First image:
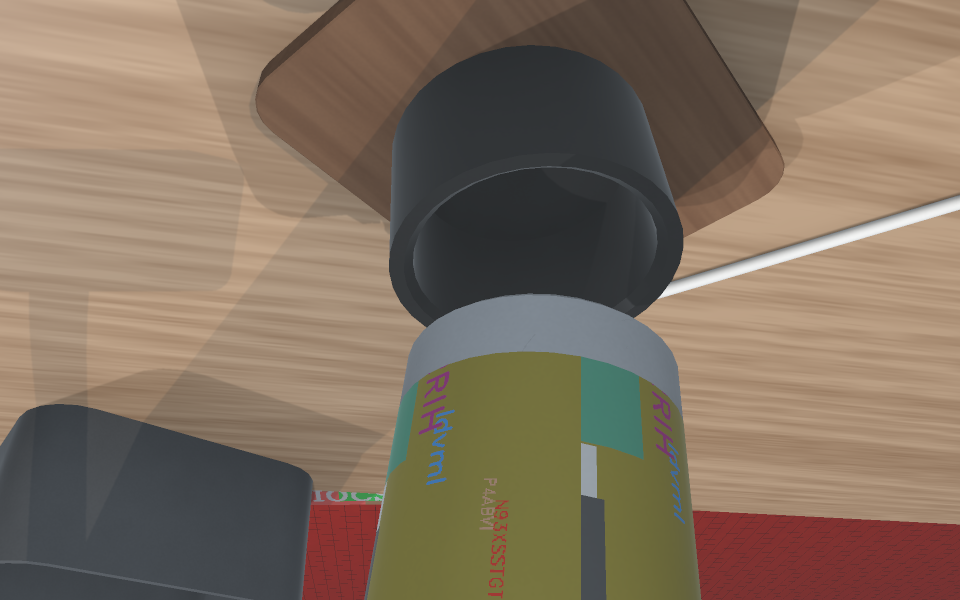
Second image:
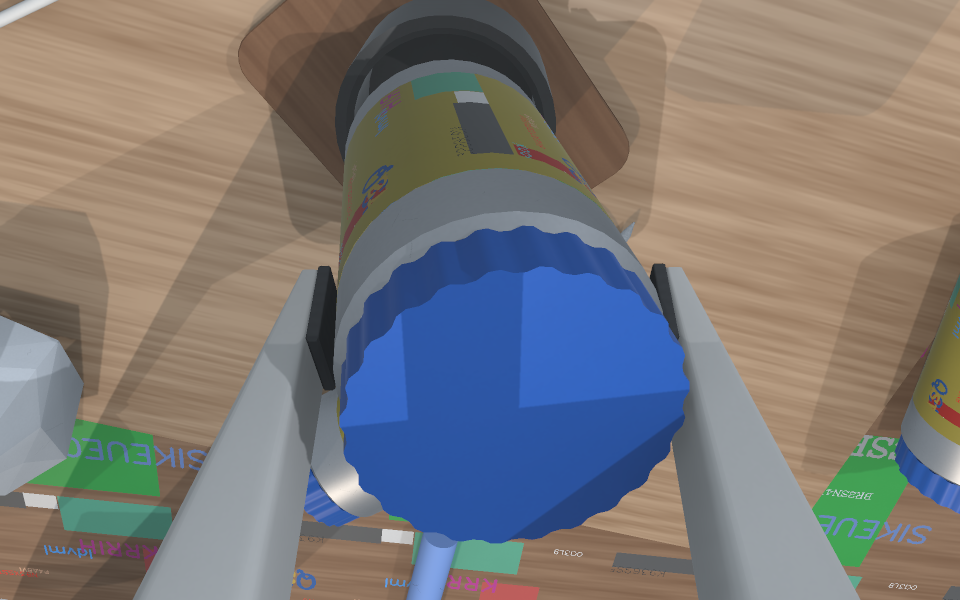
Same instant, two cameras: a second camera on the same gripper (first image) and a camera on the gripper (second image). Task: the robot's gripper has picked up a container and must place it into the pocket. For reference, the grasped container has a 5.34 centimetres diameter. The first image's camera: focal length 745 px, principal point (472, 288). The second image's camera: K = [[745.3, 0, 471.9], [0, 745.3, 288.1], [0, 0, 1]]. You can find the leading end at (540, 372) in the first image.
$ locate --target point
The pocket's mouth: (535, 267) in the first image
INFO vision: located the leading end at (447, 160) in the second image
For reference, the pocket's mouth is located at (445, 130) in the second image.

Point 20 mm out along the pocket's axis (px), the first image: (546, 339)
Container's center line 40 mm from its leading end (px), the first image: (532, 572)
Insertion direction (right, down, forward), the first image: [-0.05, -0.76, 0.64]
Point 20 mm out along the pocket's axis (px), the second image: (441, 154)
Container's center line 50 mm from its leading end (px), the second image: (470, 247)
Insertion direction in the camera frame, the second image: [0.02, -0.51, 0.86]
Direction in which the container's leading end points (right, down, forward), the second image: [-0.13, -0.50, 0.85]
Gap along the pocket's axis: 27 mm
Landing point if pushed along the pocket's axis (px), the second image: (451, 127)
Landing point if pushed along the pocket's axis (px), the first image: (527, 270)
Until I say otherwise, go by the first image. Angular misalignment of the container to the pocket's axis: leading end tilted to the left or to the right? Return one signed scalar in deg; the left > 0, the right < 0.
-8
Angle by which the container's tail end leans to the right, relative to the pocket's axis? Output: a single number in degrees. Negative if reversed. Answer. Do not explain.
-8
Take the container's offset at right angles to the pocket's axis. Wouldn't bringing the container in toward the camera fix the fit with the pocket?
Yes
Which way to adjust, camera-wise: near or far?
Near.
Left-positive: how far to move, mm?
-2 mm
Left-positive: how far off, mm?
2 mm
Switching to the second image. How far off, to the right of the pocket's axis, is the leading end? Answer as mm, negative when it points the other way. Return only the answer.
+2
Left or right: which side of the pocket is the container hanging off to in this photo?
right
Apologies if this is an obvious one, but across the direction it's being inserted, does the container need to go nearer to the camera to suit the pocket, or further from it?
further
